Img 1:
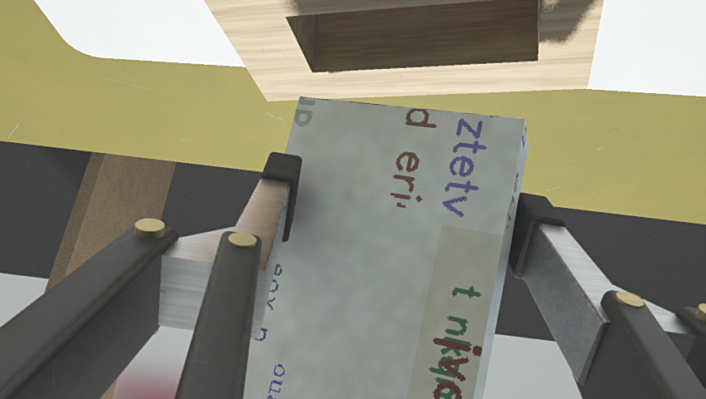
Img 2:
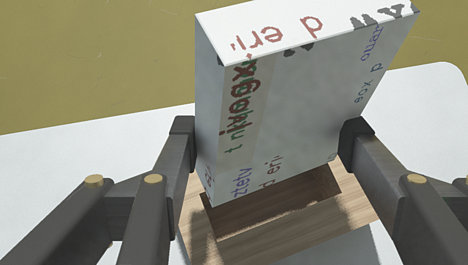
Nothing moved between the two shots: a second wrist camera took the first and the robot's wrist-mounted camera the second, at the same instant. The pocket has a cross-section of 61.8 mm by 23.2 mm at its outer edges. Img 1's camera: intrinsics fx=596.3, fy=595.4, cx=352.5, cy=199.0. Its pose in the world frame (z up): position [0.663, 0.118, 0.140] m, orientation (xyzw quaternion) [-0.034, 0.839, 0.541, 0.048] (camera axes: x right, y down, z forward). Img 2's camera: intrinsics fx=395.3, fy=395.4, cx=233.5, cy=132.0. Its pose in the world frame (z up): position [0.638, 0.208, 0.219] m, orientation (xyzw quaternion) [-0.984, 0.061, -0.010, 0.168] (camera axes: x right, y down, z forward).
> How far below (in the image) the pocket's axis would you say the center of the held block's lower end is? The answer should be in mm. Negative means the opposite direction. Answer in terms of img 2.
-9
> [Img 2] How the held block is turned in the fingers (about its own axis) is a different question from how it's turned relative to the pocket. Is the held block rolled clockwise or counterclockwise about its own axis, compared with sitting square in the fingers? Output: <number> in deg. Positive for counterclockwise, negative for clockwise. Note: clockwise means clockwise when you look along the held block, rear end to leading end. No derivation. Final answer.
24
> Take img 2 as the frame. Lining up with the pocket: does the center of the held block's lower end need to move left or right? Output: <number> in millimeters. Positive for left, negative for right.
-3
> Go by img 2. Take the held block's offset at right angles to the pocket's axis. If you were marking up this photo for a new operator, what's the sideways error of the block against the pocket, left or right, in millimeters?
Left, 3 mm
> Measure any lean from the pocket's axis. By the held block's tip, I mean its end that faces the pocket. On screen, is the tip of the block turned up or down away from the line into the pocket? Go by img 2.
down
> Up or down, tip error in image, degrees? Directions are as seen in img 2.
Down 14°
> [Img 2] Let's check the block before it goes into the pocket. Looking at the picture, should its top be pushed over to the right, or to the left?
Left
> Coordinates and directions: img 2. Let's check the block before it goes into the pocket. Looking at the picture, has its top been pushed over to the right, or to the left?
Right
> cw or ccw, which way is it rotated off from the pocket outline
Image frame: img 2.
ccw
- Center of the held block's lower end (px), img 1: x=413, y=120
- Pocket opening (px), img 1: x=413, y=39
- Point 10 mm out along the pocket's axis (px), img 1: x=410, y=71
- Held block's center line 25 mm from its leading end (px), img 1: x=392, y=213
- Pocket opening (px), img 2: x=270, y=193
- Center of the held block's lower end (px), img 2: x=266, y=164
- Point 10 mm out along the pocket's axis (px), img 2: x=272, y=189
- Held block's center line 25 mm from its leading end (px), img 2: x=275, y=132
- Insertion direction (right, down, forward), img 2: [0.00, 0.33, 0.94]
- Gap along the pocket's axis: 18 mm
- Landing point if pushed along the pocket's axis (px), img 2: x=263, y=174
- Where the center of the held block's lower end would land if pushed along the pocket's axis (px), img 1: x=418, y=62
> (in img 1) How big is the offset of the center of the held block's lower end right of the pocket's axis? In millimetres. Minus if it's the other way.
2
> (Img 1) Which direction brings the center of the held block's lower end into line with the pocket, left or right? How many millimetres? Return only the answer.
2 mm left
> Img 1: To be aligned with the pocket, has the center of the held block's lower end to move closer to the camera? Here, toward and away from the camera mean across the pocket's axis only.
Yes
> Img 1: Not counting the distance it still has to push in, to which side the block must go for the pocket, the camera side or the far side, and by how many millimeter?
To the camera side, 9 mm.
